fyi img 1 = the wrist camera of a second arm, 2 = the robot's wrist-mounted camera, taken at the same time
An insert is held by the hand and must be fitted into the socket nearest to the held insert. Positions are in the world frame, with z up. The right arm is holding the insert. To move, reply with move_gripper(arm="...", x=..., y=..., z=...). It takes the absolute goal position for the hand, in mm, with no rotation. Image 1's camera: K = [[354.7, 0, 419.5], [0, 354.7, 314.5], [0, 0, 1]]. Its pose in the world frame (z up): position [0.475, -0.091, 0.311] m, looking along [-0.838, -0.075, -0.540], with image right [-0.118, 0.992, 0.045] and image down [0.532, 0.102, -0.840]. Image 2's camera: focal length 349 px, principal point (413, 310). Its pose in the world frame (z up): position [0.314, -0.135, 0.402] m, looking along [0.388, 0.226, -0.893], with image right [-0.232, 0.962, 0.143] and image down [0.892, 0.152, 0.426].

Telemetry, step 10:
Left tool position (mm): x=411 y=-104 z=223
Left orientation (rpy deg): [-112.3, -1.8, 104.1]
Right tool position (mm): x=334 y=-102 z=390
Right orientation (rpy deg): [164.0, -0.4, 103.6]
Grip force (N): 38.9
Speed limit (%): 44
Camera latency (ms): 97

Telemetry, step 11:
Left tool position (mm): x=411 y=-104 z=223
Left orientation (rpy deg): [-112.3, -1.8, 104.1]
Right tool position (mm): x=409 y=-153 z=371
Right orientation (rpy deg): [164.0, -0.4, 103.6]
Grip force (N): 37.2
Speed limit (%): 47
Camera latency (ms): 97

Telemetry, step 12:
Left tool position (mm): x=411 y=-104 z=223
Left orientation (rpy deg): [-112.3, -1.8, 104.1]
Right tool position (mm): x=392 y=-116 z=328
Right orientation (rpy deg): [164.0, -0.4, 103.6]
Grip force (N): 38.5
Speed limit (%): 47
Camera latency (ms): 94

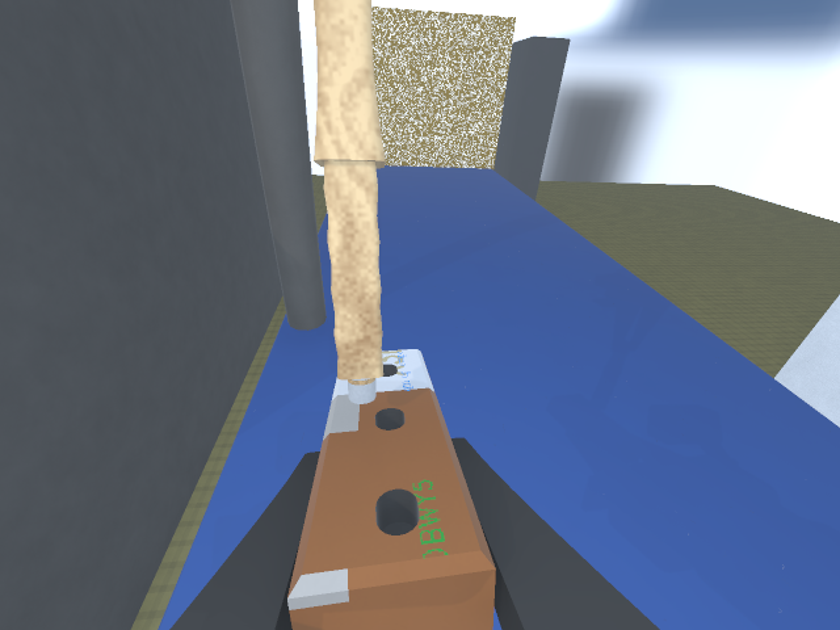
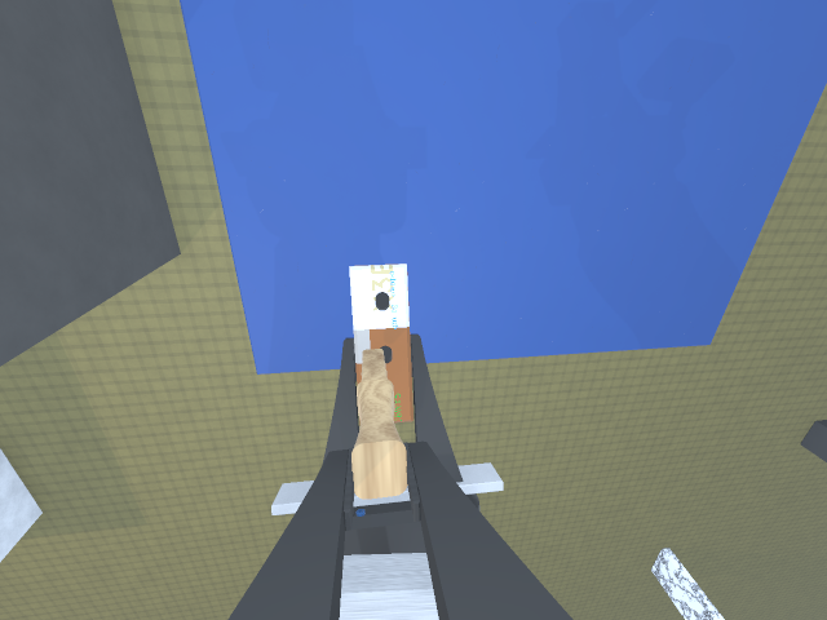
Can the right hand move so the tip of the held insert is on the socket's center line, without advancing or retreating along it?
move_gripper(arm="right", x=391, y=-110, z=328)
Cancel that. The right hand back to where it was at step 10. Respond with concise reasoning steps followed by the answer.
Now at x=392 y=-116 z=328
Move by x=-58 y=14 z=62
x: 392 - 58 = 334
y: -116 + 14 = -102
z: 328 + 62 = 390
So: move_gripper(arm="right", x=334, y=-102, z=390)
